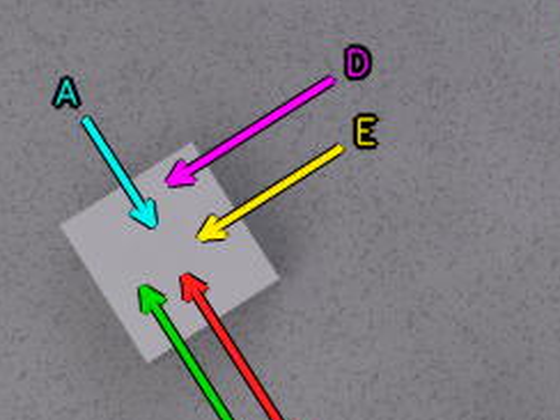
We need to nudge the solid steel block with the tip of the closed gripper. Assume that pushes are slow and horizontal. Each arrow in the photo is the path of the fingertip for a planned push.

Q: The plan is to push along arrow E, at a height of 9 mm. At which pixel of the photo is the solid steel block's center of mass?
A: (173, 256)

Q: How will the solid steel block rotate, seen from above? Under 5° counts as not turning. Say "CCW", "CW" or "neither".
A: neither
